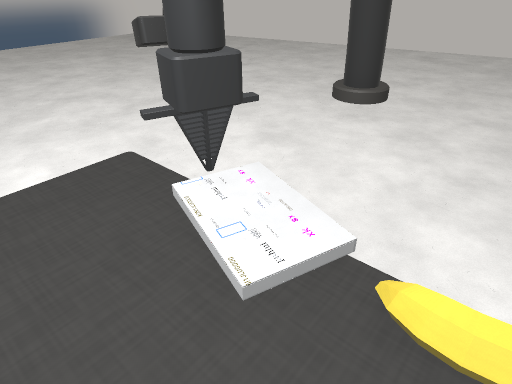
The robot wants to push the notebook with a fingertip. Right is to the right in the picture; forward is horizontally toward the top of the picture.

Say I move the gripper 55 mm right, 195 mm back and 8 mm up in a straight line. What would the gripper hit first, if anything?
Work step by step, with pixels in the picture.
Path of the gripper's tip: [209, 169] to [274, 340]
Height above the table: 5 mm to 13 mm
After 19 mm, a finger hits the notebook at [214, 173].
Answer: The notebook
